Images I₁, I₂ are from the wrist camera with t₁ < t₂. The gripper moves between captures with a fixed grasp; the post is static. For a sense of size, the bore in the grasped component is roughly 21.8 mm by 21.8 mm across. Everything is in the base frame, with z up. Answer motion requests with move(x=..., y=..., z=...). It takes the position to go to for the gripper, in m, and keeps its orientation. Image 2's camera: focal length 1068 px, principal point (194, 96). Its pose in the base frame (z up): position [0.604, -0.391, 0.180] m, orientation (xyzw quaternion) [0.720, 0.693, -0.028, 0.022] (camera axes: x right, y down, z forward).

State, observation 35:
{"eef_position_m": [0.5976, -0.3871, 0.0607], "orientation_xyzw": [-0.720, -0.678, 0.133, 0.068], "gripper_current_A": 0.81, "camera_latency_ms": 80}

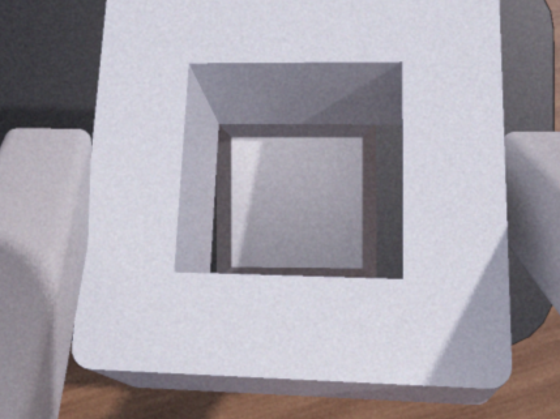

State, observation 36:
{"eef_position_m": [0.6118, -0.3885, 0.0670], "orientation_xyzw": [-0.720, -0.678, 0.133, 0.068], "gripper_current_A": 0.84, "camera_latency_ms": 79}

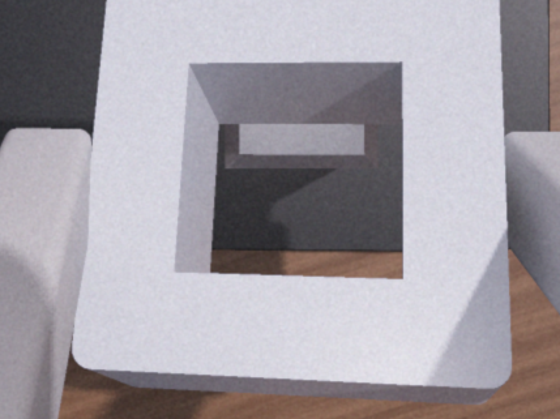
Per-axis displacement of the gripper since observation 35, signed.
[0.0142, -0.0014, 0.0063]
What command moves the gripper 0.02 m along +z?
move(x=0.6118, y=-0.3885, z=0.0870)
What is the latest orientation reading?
[-0.720, -0.678, 0.133, 0.068]
